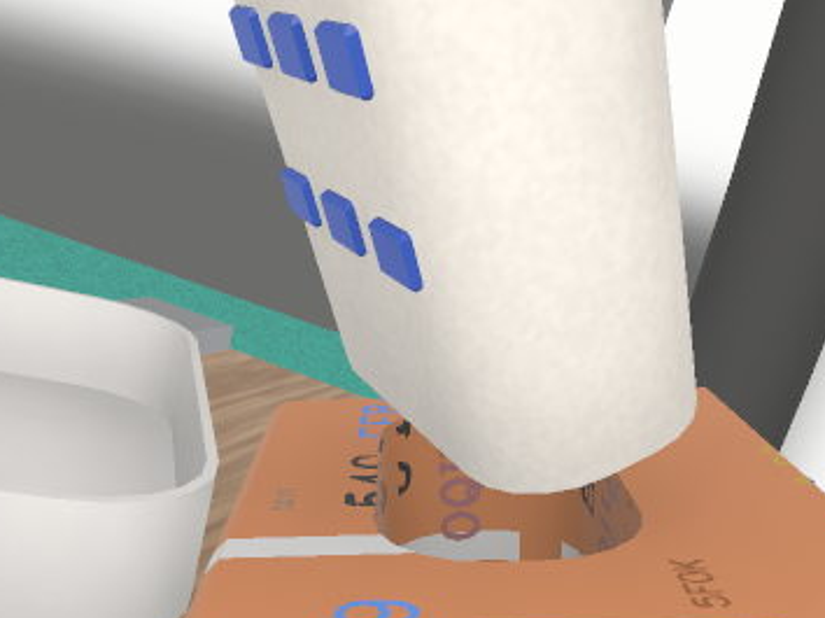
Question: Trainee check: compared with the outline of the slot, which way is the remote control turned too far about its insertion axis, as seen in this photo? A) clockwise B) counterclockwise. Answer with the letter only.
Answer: B

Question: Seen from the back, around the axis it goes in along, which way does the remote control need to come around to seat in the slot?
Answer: Clockwise

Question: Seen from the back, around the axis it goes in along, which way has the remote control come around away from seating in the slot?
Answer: Counterclockwise

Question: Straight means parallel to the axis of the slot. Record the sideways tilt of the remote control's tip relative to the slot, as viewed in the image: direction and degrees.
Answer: Right, 11.1°

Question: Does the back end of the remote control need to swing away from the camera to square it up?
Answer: Yes

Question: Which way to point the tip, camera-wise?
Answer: Toward the camera.
